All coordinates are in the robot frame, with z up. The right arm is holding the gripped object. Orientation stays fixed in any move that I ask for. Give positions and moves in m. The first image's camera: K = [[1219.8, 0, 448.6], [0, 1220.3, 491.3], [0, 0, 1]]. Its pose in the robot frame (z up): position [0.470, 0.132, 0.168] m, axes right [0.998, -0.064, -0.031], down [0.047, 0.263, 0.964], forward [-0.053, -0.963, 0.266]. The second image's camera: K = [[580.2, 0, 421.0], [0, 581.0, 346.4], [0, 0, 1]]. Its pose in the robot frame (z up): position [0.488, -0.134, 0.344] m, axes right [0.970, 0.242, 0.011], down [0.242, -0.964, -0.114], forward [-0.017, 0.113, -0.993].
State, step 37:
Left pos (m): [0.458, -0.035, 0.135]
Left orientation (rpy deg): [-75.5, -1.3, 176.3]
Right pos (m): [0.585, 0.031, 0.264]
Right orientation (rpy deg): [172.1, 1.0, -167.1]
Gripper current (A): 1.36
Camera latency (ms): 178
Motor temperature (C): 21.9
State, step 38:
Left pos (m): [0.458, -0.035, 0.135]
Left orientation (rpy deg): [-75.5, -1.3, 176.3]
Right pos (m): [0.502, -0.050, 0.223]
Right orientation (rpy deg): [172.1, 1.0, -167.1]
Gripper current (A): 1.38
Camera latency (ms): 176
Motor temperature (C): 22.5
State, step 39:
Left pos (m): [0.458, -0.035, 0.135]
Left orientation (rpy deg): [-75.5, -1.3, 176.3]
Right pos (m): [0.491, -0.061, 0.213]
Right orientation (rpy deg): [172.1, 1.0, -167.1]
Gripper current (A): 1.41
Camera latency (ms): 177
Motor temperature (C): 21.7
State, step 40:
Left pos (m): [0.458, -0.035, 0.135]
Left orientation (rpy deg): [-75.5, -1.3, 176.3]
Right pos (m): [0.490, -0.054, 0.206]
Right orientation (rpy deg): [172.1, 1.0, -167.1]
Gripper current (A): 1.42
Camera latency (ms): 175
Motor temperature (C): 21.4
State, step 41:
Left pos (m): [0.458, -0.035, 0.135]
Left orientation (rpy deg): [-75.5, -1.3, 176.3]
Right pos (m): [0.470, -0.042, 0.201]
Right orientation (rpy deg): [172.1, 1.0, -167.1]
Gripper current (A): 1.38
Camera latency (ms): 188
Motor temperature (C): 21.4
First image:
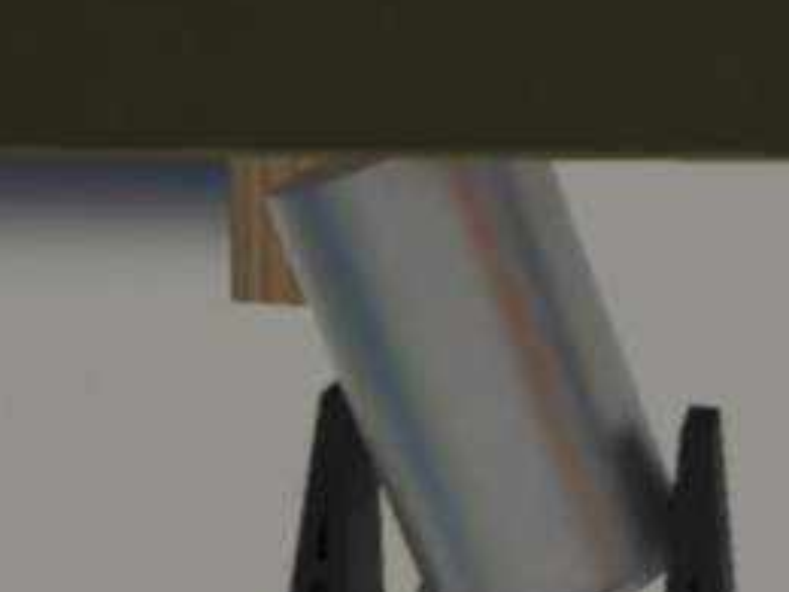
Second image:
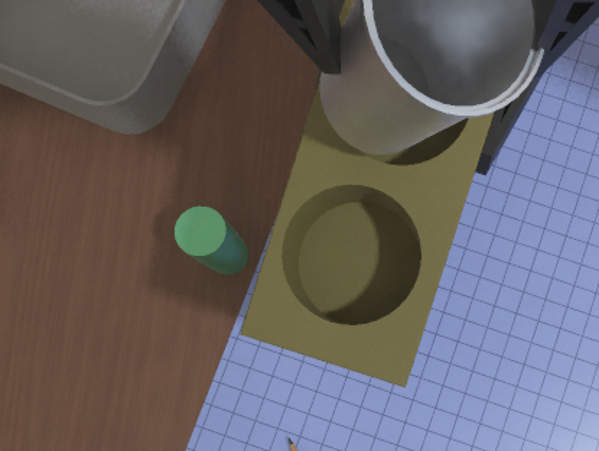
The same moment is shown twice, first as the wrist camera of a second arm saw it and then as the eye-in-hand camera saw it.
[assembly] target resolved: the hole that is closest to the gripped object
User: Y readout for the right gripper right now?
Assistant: -0.042 m

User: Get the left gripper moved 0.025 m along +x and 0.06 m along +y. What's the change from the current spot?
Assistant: [0.025, 0.060, 0.000]
